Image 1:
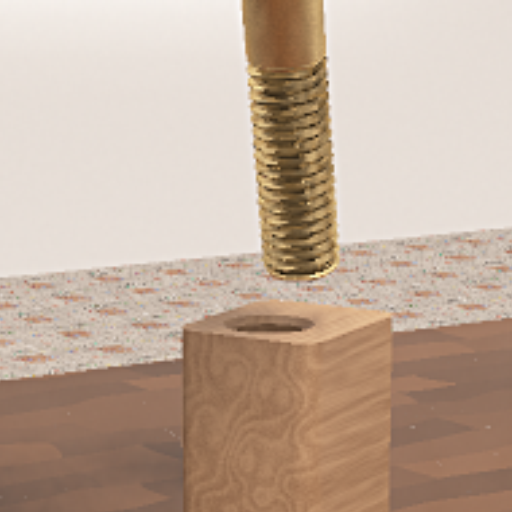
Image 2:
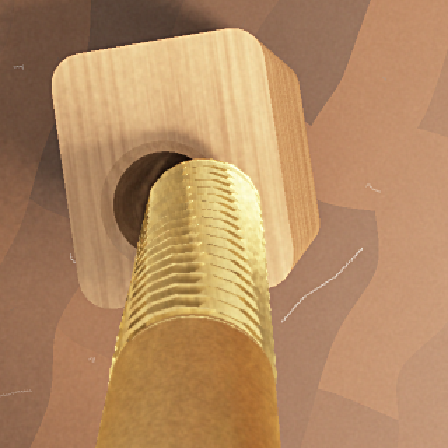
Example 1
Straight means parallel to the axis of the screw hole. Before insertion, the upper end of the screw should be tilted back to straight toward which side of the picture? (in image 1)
Right
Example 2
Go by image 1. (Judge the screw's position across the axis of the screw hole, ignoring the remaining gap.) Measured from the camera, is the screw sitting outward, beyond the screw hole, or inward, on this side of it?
Inward
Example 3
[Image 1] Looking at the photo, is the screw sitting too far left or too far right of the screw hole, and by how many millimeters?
Too far right, 8.5 mm
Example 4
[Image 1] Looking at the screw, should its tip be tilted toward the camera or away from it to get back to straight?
toward
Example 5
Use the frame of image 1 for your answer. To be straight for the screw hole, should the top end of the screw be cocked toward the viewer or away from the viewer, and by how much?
Away from the viewer, 19.2°
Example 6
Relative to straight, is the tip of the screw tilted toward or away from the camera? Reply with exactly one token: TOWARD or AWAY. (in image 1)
AWAY
